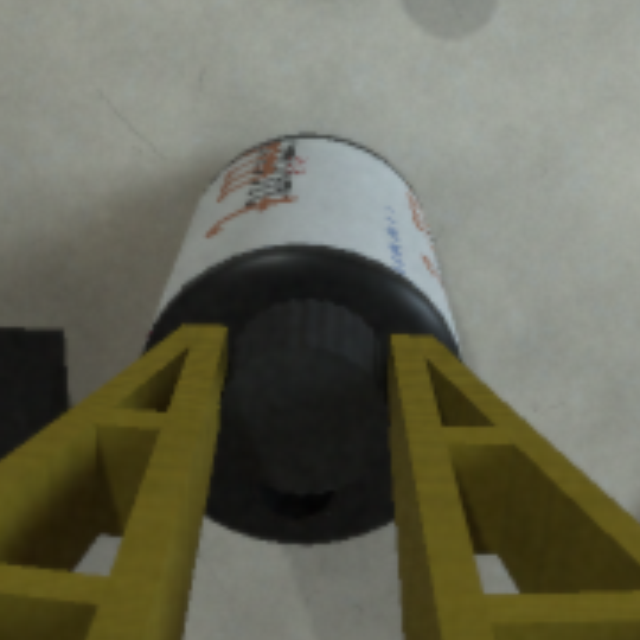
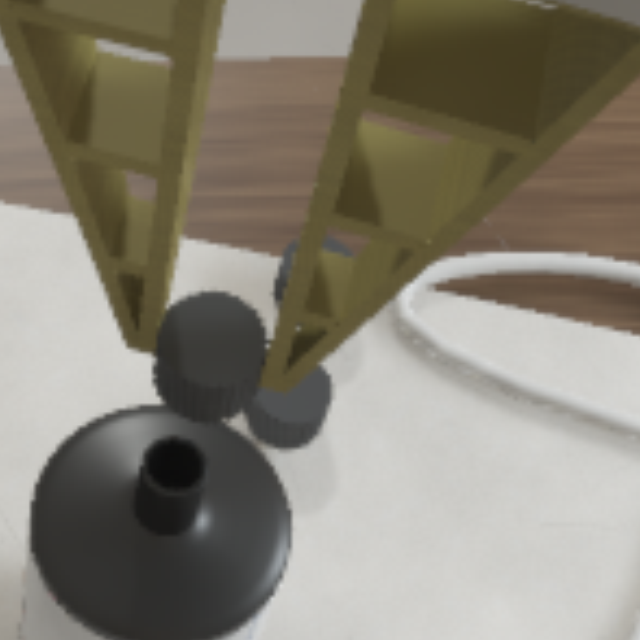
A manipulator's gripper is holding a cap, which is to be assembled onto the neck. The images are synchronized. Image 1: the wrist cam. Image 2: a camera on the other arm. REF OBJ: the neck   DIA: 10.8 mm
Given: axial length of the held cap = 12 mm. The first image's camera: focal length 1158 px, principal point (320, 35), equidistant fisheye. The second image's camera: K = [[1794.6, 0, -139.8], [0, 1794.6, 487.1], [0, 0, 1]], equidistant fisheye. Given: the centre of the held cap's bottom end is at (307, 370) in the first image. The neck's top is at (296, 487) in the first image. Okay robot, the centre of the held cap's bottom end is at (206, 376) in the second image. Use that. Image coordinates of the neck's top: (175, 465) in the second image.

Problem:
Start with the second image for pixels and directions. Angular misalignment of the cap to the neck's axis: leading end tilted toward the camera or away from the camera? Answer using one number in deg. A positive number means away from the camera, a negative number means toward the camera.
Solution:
1

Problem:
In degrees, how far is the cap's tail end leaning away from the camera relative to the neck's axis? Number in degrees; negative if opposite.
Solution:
-1

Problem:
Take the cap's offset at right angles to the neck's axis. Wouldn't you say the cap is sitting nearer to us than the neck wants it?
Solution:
No

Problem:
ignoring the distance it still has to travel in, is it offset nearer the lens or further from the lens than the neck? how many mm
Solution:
further from the lens, 16.1 mm

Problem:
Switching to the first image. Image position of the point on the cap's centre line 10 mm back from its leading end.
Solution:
(304, 412)

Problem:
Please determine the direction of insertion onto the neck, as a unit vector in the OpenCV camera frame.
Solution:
[0.01, -0.15, 0.99]

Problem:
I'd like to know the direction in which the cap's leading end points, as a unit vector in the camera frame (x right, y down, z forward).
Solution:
[0.03, -0.16, 0.99]

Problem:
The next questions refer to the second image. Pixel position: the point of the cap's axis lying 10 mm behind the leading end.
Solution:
(212, 345)

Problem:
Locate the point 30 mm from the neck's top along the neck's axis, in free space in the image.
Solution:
(196, 371)

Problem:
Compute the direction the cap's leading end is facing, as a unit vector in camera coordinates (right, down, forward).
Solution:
[0.07, 0.43, 0.90]

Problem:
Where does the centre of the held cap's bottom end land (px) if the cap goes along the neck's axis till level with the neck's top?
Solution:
(204, 381)

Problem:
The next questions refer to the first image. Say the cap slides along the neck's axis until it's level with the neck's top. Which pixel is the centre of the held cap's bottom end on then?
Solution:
(308, 364)
